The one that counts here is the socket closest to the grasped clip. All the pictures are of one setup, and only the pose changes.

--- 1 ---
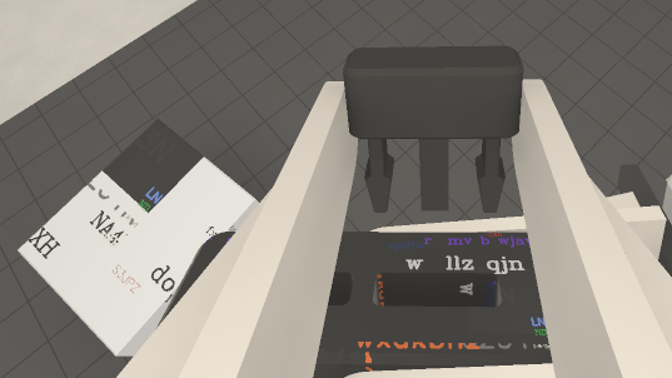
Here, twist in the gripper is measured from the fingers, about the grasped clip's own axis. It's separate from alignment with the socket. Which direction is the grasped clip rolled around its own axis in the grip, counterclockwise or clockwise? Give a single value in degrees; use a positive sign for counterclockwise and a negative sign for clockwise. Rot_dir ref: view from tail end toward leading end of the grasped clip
0.0
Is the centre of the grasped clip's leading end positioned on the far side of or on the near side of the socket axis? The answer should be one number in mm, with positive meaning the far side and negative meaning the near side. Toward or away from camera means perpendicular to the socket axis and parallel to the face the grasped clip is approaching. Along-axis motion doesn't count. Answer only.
0.0
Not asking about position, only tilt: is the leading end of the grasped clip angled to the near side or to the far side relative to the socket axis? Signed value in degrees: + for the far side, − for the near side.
0.0
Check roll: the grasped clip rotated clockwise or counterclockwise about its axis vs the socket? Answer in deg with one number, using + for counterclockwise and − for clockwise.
0.0
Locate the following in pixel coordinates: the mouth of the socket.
(436, 289)
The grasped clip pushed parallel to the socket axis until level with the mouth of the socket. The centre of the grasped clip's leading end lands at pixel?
(436, 289)
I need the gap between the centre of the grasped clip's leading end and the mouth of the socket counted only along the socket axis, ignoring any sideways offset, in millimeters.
26.7

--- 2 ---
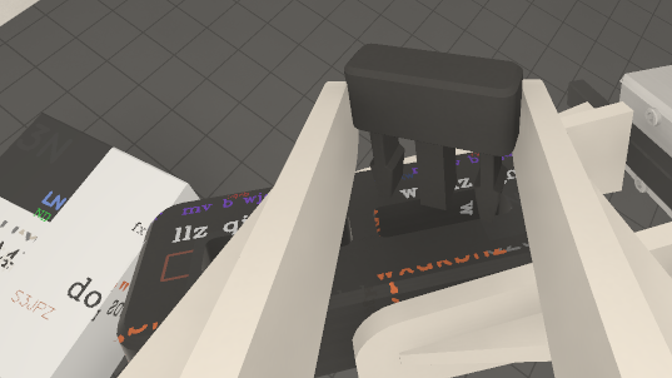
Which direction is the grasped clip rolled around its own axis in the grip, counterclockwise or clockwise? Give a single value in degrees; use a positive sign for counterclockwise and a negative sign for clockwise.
-18.3
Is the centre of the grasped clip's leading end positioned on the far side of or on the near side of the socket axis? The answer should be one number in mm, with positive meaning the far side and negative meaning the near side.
-0.2
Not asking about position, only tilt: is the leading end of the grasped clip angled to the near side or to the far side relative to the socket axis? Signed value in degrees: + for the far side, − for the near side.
5.8
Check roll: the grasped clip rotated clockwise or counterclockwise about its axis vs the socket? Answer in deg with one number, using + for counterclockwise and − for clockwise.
-34.0
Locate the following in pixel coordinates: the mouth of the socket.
(442, 209)
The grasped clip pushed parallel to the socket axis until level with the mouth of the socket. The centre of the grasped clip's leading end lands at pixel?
(439, 210)
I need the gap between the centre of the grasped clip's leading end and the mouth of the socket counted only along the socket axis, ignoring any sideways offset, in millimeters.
4.2

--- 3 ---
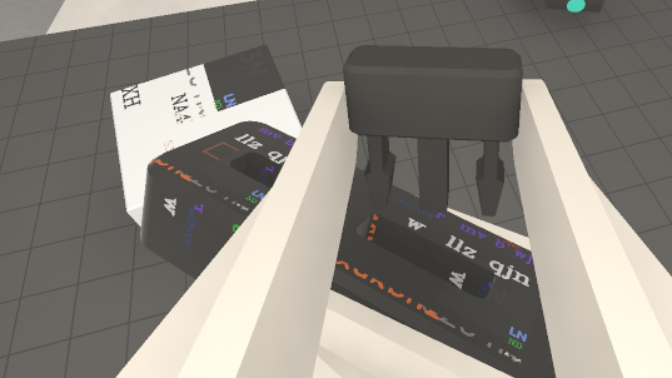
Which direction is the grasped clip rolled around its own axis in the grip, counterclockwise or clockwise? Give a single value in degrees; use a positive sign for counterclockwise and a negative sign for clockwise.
-4.9
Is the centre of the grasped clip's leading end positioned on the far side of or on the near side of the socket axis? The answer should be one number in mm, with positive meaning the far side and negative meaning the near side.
5.1
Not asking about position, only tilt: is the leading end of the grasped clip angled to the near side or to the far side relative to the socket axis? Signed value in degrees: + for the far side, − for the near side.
12.3
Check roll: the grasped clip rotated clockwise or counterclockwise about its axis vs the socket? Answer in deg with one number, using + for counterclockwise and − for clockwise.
18.2
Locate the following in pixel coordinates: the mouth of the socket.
(424, 253)
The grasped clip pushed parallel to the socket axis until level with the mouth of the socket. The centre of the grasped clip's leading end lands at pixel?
(423, 236)
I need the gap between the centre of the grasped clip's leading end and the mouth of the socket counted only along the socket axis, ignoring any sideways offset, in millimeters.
9.4

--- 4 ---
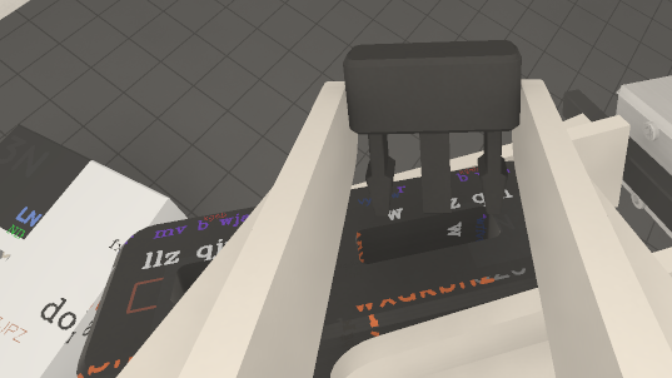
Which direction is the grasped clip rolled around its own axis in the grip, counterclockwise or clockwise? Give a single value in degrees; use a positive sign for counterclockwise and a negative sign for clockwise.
-0.1
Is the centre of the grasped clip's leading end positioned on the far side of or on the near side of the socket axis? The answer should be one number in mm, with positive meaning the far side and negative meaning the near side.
2.4
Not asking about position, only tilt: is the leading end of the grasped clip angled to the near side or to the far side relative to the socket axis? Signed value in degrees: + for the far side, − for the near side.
-6.5
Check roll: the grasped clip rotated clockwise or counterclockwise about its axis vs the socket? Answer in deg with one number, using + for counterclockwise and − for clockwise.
-15.6
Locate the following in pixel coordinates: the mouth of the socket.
(427, 233)
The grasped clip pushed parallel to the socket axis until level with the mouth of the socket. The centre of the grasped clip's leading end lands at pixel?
(437, 224)
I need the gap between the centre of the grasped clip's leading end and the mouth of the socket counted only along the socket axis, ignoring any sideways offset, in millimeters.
5.8

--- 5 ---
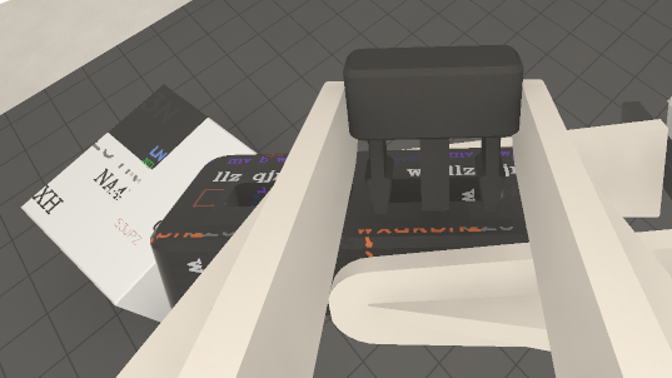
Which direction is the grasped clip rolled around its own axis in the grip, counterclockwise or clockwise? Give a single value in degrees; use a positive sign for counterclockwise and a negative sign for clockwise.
2.0
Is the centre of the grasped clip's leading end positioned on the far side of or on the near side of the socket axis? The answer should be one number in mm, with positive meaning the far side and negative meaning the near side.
-10.1
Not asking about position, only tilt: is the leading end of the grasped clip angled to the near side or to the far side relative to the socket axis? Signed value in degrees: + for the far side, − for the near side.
5.2
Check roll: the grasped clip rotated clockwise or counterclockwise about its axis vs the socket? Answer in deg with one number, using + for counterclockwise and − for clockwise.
2.0
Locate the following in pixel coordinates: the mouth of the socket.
(437, 189)
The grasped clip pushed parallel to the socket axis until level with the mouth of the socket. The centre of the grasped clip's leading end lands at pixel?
(436, 218)
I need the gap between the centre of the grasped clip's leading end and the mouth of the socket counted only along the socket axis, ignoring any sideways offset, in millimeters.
4.7
